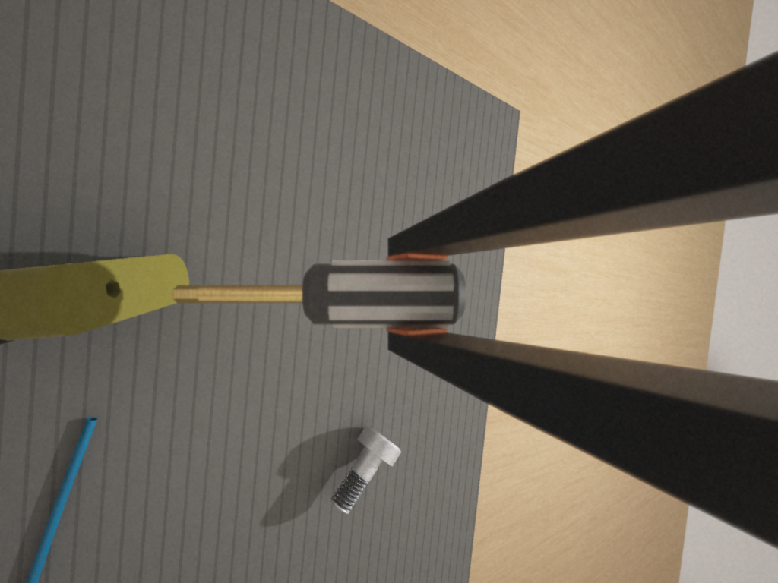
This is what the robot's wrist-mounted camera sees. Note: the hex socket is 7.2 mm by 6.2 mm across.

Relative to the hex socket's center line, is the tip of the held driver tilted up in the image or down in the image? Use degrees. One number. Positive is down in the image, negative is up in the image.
-5
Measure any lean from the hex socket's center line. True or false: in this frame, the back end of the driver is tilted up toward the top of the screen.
False
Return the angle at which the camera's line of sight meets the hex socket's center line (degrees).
50
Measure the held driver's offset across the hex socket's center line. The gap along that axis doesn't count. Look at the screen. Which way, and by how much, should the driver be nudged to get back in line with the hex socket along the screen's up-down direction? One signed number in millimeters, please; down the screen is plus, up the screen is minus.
-3.9 mm
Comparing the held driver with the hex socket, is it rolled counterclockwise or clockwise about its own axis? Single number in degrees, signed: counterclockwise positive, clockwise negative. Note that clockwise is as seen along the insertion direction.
-9
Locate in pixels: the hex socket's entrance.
(113, 288)
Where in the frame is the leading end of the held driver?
(176, 294)
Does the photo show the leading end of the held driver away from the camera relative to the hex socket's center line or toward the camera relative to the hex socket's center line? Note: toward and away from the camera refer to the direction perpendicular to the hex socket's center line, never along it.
away
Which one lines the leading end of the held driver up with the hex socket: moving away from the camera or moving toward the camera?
toward
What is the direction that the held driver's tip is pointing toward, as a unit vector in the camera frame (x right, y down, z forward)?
[-1.00, 0.00, 0.00]
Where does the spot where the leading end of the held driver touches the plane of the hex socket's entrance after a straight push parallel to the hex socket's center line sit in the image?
(127, 298)
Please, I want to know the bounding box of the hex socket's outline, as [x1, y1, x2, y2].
[105, 279, 120, 298]
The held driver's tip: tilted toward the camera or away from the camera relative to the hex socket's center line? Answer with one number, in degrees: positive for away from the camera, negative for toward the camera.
-3
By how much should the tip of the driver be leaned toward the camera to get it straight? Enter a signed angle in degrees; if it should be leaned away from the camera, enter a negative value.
-3°
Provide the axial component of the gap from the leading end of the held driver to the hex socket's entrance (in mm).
19.8
